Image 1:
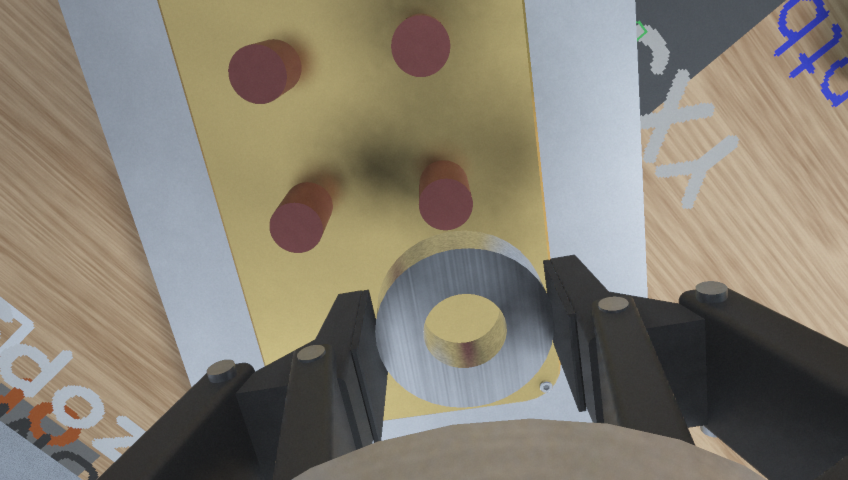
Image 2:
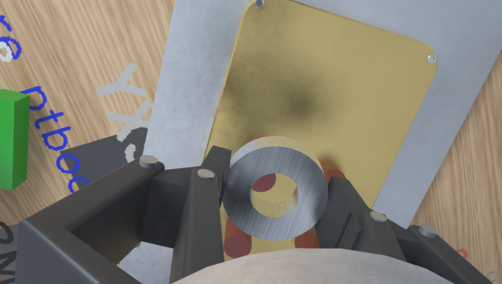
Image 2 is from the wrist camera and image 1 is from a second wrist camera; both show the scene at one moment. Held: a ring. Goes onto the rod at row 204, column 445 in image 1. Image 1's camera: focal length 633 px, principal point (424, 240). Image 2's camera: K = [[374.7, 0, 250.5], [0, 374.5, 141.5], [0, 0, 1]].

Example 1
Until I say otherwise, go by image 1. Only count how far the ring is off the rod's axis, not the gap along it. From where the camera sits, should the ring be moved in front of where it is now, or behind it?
in front
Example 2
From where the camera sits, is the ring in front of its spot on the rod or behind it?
behind
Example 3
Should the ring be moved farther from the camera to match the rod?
No
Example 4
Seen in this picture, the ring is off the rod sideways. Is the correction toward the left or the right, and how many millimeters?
Toward the left, 1 mm
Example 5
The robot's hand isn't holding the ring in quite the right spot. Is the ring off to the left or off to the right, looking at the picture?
It's off to the right.
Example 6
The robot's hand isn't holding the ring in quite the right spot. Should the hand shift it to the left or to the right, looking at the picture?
It should shift it to the left.
